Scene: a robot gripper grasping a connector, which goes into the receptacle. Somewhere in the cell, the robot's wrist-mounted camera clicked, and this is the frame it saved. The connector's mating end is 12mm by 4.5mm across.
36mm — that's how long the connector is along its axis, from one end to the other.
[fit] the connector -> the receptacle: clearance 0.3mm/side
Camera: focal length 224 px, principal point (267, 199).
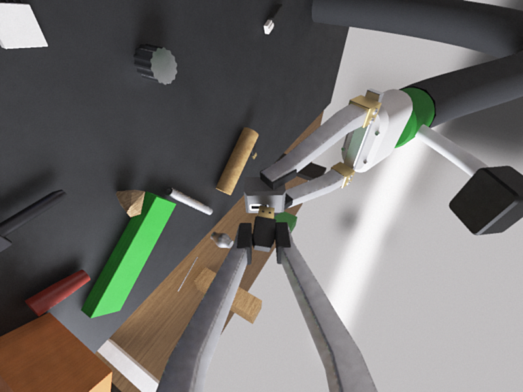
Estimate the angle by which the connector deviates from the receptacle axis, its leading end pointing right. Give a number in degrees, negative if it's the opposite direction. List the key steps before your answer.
Leading end at (266, 208)
30 mm back along its center line: (262, 241)
If it were straight, that would be at (267, 241)
The difference has a component of 4.7 px left
At about 1.45 px/mm, that's 4.7 / 1.45 = 3.2 mm
Its tail end leans asin(3.2 / 30) = 6° that way, so its leading end points right
Answer: 6

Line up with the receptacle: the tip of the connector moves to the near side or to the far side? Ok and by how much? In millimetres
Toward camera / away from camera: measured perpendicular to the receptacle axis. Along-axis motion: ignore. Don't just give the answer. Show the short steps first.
Leading end at (266, 208), receptacle at (259, 207)
Gap along the axis ≈ 1.6 mm
Pushed straight in, it lands at (266, 206)
Its miss has a component of 0.6 px to the near side
Scale that way ≈ 0.82 px/mm
Offset = 0.6 / 0.82 = 0.7 mm
Answer: 0.7 mm to the far side

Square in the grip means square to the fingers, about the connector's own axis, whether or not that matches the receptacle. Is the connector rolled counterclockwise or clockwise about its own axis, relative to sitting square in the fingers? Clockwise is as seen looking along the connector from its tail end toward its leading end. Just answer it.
clockwise
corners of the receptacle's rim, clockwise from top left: (250, 205), (267, 205), (267, 209), (251, 209)
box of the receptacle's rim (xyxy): [250, 205, 267, 209]
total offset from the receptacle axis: 5.9 mm
